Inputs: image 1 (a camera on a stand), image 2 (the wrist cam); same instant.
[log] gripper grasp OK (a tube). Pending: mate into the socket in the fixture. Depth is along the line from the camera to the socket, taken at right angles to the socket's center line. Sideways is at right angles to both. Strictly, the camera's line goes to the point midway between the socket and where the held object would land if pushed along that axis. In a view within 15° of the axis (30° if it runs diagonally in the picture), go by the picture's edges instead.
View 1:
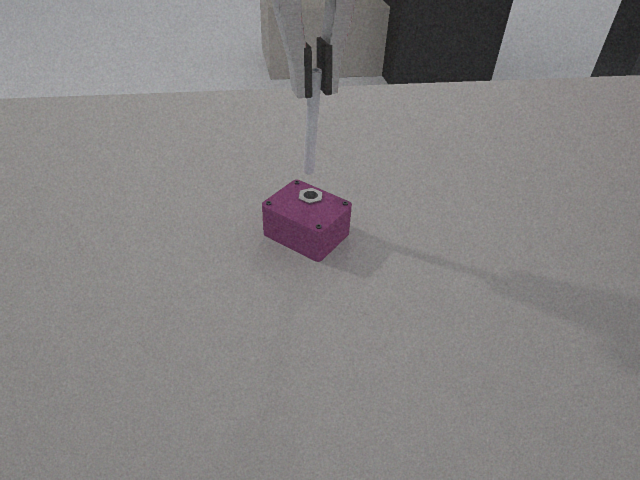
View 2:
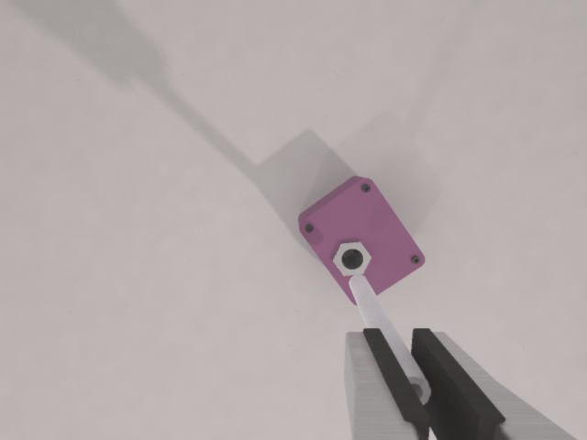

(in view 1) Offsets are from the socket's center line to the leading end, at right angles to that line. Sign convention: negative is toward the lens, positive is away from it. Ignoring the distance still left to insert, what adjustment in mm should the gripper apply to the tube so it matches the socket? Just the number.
-7

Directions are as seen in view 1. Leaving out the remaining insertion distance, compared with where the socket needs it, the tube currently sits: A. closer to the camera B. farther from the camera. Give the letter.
B

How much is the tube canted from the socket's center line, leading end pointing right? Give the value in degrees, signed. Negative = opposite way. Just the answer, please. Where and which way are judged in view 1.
-2

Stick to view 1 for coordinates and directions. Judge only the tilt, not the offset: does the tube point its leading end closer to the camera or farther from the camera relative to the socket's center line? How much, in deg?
Farther, 1°

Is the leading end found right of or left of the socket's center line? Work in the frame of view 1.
Left

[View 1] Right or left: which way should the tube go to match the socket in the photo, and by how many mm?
Right, 2 mm
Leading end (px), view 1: [308, 171]
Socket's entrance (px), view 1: [310, 194]
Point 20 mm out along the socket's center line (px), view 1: [311, 175]
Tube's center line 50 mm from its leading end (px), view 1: [312, 116]
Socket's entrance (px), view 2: [352, 259]
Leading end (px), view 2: [358, 283]
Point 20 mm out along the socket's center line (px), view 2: [359, 270]
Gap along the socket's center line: 1.9 cm
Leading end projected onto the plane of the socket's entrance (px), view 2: [351, 271]
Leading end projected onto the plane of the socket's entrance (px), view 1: [308, 190]
